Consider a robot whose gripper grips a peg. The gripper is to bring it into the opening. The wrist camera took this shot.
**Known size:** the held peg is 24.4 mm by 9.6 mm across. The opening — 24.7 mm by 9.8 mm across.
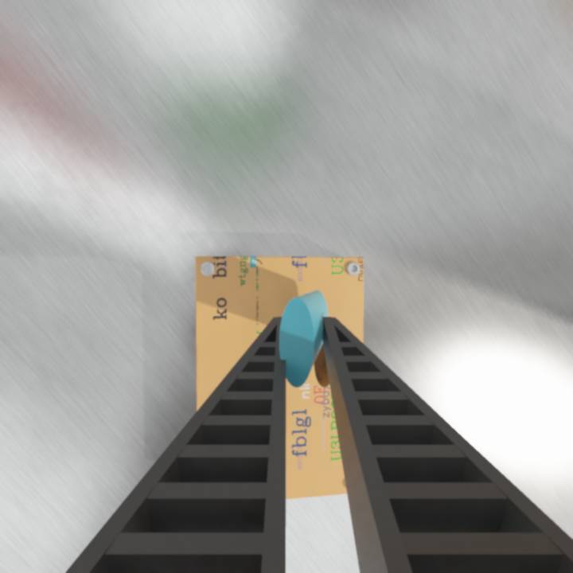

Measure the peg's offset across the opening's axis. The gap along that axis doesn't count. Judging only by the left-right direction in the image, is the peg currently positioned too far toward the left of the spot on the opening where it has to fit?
Yes

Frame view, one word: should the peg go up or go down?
down

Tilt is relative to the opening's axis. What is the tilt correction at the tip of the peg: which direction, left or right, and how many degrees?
Left, 18°
